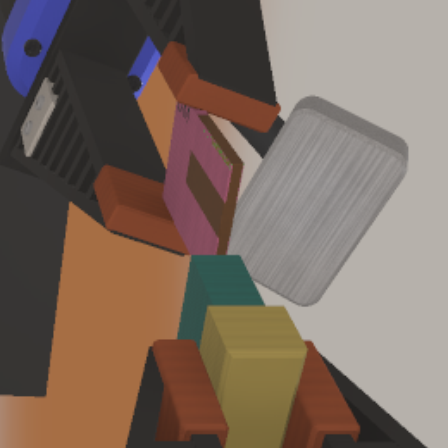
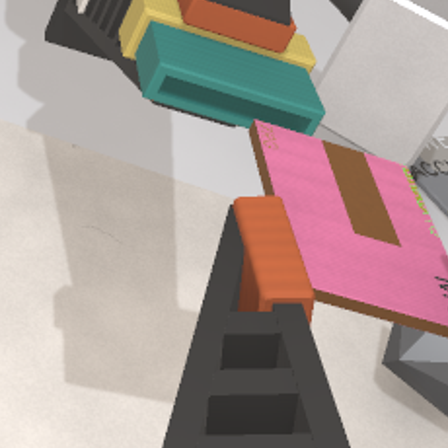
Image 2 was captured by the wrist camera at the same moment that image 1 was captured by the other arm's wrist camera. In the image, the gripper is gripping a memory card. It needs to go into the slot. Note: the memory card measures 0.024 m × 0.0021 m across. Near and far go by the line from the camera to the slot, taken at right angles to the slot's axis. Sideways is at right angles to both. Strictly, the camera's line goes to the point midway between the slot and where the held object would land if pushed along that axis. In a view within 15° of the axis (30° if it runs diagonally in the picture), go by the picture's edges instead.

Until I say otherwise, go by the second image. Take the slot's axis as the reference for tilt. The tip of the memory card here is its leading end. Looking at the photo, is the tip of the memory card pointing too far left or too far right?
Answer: It's pointing too far right.
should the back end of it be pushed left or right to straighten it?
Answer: right
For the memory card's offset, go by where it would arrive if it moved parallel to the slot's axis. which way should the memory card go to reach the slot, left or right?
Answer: left
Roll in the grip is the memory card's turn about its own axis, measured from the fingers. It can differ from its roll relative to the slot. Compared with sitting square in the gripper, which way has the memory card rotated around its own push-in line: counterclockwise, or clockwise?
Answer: It has rotated clockwise, by 20 degrees.
